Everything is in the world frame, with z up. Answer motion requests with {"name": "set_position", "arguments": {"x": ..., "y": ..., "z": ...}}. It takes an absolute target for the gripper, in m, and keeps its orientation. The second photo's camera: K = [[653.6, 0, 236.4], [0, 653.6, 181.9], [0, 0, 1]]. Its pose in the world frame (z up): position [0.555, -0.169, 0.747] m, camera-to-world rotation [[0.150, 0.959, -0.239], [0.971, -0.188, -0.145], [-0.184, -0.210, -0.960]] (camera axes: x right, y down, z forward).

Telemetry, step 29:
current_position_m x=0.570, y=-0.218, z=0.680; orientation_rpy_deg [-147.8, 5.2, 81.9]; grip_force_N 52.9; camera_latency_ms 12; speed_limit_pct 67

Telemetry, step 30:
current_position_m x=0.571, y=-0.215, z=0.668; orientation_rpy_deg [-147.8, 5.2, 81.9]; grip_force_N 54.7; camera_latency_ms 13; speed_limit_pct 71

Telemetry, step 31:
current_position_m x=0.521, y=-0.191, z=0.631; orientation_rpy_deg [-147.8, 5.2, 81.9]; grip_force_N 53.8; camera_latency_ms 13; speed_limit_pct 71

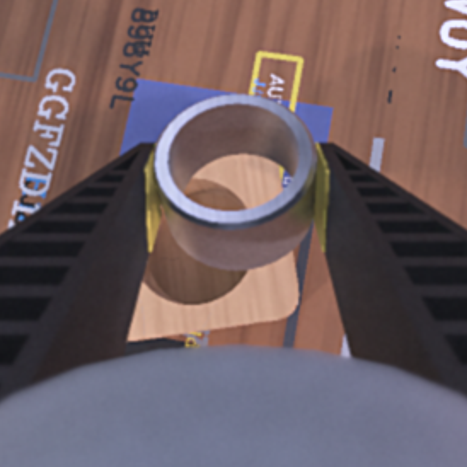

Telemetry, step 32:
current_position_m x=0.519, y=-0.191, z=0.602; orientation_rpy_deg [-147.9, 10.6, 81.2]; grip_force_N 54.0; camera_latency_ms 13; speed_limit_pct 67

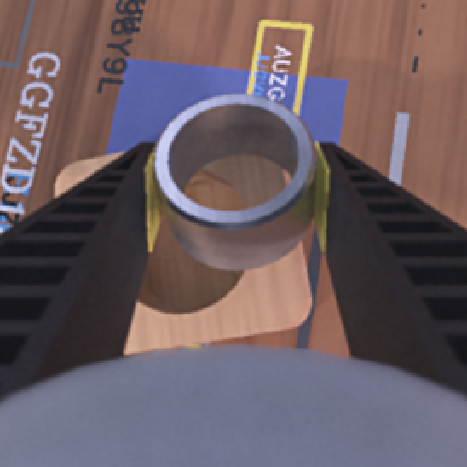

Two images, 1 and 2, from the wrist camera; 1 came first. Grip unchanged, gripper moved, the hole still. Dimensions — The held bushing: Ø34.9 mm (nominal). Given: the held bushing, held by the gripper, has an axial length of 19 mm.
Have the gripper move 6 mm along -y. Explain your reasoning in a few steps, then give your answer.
Now at x=0.519, y=-0.191, z=0.602
Move by x=0.000, y=-0.006, z=0.000
x: 0.519 + 0.000 = 0.519
y: -0.191 - 0.006 = -0.197
z: 0.602 + 0.000 = 0.602
=> {"name": "set_position", "arguments": {"x": 0.519, "y": -0.197, "z": 0.602}}
